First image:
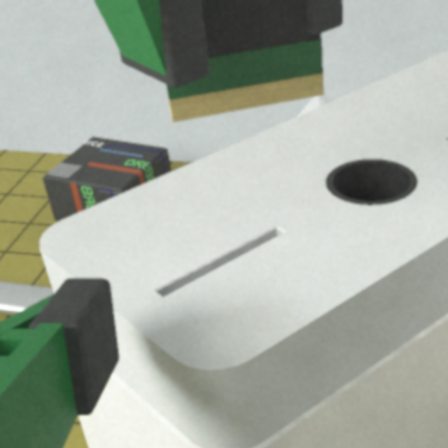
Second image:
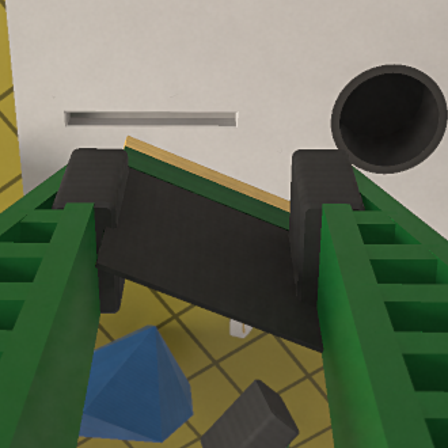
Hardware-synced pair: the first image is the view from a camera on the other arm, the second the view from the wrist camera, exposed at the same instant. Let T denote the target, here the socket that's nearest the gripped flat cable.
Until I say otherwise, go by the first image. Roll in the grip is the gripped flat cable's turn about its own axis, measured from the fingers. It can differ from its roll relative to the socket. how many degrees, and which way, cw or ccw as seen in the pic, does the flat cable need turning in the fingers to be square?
24° ccw

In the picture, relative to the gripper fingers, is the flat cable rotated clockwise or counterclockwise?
It's rotated clockwise.

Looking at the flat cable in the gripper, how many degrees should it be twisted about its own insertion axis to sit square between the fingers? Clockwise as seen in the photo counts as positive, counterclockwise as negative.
-24°

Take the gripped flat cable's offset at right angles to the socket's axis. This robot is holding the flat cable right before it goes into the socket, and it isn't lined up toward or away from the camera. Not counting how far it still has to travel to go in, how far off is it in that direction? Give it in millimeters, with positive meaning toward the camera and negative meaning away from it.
-7.6 mm

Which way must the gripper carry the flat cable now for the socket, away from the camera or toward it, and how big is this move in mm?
Toward the camera, 7.6 mm.

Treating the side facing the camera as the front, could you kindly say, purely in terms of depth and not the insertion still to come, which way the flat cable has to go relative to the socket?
Toward the front

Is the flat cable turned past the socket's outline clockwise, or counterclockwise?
clockwise

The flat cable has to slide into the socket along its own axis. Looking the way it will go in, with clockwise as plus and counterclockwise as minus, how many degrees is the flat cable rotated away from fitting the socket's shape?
+24°

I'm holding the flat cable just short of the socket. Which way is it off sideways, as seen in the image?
Right.

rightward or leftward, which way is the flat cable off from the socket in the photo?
rightward

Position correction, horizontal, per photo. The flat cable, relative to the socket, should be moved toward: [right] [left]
Left
